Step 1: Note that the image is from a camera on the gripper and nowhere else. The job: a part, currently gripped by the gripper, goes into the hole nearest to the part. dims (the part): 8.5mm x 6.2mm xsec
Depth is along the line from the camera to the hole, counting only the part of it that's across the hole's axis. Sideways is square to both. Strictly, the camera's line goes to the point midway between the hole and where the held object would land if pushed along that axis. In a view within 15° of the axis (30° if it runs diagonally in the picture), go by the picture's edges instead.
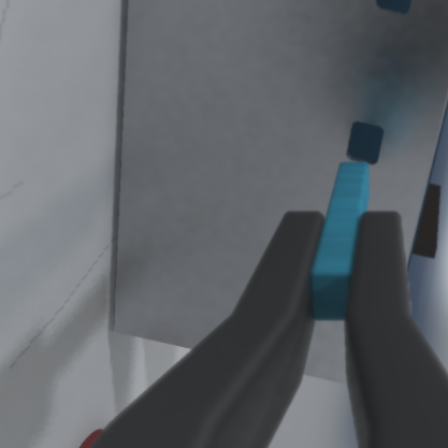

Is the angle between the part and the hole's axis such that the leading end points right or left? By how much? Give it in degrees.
4° left

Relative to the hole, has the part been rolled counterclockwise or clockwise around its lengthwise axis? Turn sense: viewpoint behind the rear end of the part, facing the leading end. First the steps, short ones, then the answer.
Across its leading end, its midline runs from (339,179) to (369,179)
Matched to the hole, that would run from (340,177) to (369,182)
So it's rolled about 12° counterclockwise
So: Counterclockwise

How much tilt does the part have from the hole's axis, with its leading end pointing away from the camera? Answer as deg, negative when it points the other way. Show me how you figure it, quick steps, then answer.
If it were straight, the part would be seen about 29° from end-on
It's seen about 24° from end-on
Its rear end leans 29 - 24 = 5° toward the camera, so its leading end points away from the camera
So: 5

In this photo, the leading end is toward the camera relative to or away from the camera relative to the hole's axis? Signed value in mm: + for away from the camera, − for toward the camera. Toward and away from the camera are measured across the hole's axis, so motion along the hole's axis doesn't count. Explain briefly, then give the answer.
Leading end at (354,179), hole at (364,143)
Gap along the axis ≈ 10.7 mm
Pushed straight in, it lands at (362,158)
Its miss has a component of 14.9 px away from the camera
Scale that way ≈ 4.02 px/mm
Offset = 14.9 / 4.02 = 3.7 mm
So: 3.7

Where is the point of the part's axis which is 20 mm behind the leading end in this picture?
(345,223)

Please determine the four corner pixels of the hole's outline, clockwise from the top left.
(352,120), (385,127), (377,166), (345,158)

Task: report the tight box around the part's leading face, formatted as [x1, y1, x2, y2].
[339, 161, 369, 198]

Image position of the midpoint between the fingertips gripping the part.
(343,244)

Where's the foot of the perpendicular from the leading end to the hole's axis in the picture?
(356,164)
